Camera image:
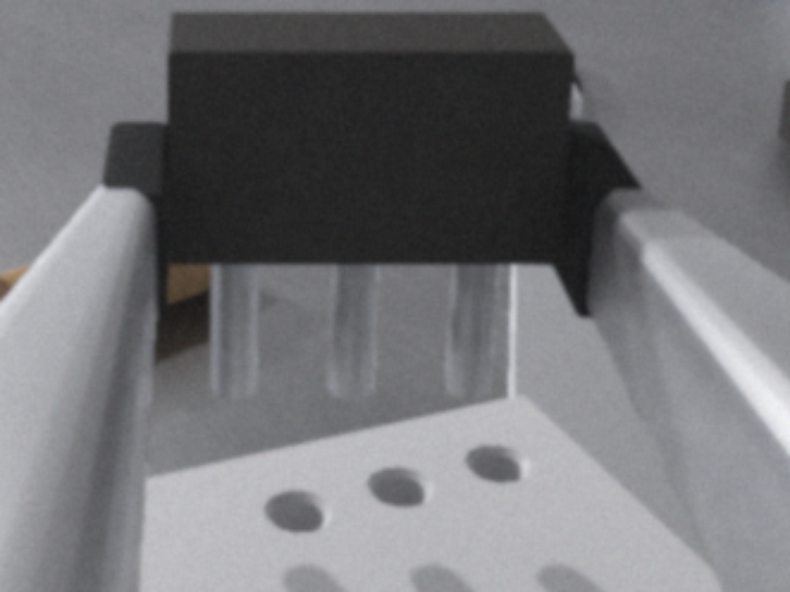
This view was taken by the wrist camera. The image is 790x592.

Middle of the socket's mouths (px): [400, 486]
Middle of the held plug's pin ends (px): [351, 387]
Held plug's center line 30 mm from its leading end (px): [360, 115]
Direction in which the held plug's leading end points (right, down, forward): [0.00, 0.95, 0.31]
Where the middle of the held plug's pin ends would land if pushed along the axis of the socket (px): [347, 498]
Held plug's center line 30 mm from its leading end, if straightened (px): [360, 115]
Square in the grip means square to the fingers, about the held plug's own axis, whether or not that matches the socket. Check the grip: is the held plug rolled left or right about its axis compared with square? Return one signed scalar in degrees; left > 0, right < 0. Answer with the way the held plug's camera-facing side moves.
0.0
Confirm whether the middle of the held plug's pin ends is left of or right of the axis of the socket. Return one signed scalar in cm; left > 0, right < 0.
+0.56
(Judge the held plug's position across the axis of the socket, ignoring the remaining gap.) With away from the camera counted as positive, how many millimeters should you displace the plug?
2.8 mm
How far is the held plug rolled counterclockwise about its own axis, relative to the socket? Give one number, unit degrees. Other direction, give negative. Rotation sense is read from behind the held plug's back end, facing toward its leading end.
-20.7
